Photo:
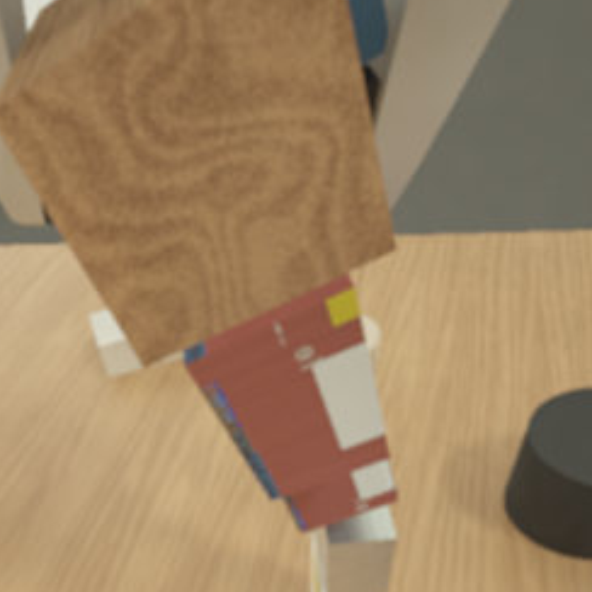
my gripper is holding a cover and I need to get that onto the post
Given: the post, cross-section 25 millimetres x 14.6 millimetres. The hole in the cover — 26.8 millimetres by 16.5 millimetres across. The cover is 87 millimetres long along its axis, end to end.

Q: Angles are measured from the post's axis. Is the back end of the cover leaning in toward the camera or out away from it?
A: toward

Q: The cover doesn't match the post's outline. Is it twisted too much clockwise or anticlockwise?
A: anticlockwise

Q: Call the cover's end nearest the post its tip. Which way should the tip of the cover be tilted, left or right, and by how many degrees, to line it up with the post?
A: Left, 16 degrees

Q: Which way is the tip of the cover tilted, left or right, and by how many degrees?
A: Right, 16 degrees

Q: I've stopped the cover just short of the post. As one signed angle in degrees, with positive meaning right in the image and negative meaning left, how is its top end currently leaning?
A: -16°

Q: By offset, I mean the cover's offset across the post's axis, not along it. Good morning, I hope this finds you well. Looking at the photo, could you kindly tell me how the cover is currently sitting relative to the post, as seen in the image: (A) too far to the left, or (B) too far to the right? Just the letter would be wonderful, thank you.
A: A

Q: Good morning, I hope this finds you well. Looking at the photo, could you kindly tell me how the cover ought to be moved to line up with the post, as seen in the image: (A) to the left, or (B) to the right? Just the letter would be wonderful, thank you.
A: B

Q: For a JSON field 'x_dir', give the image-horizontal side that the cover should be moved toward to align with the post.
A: right

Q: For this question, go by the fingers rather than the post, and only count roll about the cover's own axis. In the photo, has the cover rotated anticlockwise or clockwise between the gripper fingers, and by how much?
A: It has rotated 4° anticlockwise between the fingers.

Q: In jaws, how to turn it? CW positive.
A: +4°

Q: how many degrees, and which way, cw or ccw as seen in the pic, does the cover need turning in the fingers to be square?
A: 4° cw

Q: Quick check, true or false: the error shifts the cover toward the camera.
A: True
